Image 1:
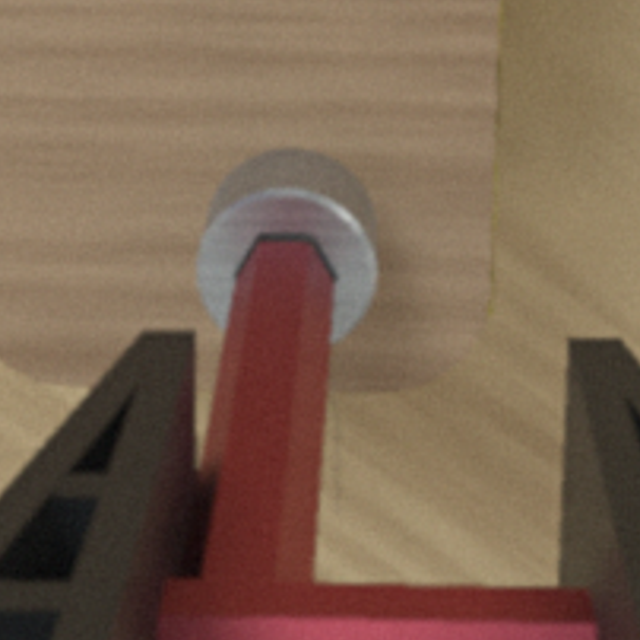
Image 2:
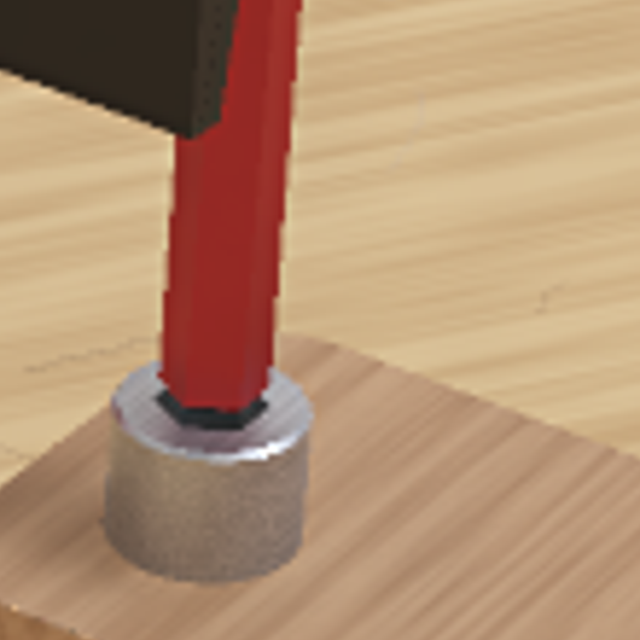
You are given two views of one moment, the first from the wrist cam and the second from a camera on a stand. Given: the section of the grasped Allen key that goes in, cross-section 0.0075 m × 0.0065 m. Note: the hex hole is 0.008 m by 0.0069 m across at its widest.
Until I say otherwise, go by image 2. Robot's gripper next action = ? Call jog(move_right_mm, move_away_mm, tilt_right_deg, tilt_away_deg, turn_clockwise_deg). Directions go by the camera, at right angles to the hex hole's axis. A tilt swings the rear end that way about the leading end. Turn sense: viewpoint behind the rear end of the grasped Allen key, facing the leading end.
jog(0.0, 0.0, 0, 0, 0)
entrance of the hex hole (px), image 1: [285, 276]
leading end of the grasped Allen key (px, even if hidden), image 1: [285, 281]
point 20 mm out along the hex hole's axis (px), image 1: [271, 388]
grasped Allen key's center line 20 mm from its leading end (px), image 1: [270, 394]
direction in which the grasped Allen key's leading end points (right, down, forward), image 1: [0.02, -0.28, 0.96]
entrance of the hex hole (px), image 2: [212, 402]
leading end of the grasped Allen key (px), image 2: [213, 388]
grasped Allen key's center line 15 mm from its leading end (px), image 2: [228, 194]
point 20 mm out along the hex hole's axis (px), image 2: [231, 142]
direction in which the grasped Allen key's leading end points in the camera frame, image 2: [-0.08, 0.88, 0.47]
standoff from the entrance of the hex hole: 1.1 mm
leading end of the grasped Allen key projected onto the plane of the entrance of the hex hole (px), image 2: [212, 402]
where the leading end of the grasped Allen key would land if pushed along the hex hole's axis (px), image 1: [285, 276]
